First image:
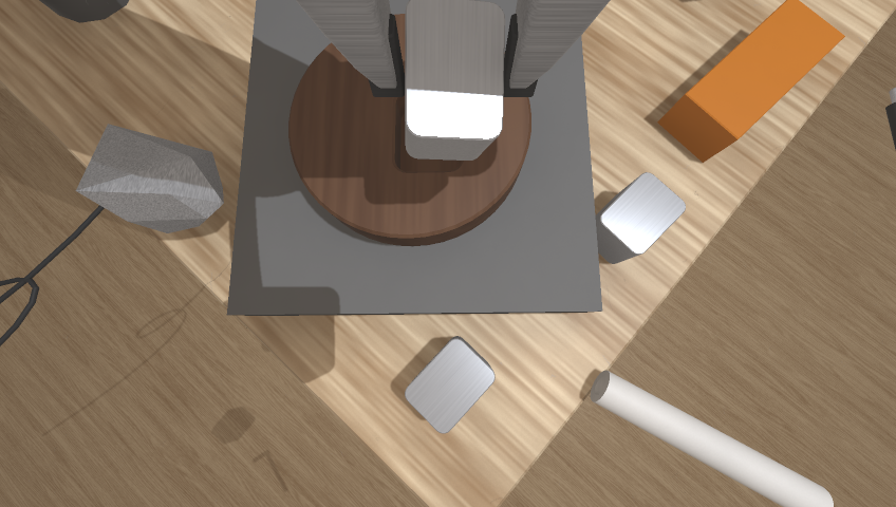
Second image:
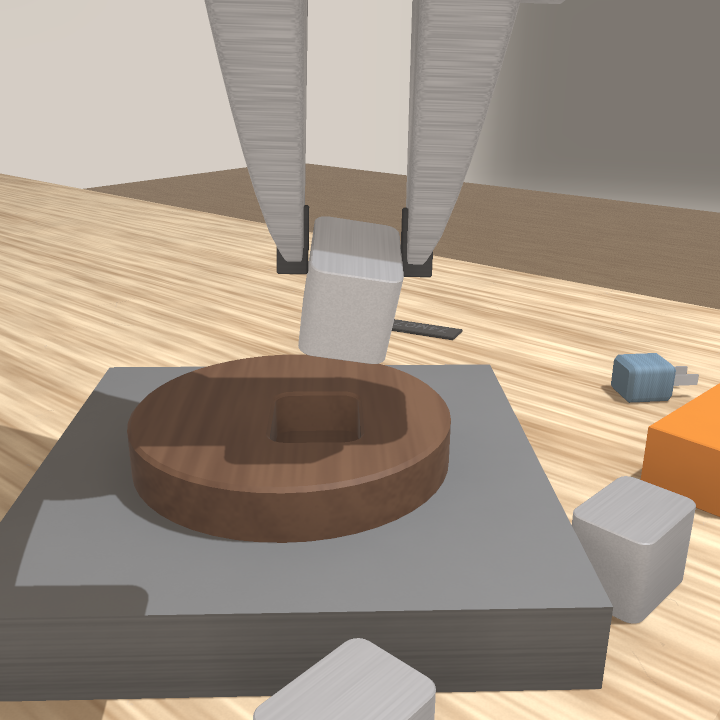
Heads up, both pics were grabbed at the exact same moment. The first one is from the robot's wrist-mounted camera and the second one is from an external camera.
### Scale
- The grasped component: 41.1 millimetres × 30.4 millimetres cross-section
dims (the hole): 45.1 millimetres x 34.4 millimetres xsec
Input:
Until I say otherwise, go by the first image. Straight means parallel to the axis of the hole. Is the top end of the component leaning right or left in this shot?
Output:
Right.
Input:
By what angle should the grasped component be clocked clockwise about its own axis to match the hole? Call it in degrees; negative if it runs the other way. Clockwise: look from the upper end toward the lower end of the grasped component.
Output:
0
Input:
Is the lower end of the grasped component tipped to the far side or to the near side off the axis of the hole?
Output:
far side
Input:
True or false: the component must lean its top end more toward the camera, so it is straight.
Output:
False
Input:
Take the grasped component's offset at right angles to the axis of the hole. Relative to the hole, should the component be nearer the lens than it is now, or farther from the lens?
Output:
Farther
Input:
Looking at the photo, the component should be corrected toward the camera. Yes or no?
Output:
No
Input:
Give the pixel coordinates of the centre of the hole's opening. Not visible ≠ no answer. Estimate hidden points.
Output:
(428, 129)
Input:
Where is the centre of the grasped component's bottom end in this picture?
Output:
(444, 106)
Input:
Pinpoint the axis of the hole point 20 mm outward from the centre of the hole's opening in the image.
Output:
(423, 105)
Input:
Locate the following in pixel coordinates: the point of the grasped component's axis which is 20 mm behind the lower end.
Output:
(450, 86)
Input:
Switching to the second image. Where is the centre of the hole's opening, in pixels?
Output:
(316, 415)
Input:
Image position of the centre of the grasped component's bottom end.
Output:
(342, 327)
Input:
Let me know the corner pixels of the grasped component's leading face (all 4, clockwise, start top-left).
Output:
(304, 293), (381, 304), (384, 365), (298, 354)
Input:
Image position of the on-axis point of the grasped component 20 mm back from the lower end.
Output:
(351, 280)
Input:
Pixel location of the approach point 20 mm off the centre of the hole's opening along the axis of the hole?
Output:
(315, 368)
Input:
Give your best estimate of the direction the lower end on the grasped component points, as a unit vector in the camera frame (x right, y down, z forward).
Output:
[-0.17, 0.81, 0.57]
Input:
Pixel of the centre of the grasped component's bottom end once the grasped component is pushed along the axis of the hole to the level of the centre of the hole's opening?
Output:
(342, 431)
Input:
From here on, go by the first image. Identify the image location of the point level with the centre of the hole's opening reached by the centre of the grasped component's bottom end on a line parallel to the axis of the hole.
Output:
(448, 155)
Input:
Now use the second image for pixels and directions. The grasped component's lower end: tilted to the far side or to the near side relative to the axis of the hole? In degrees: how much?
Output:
15° to the far side
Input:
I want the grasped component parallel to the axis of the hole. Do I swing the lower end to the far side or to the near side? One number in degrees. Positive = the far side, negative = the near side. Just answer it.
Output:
-15
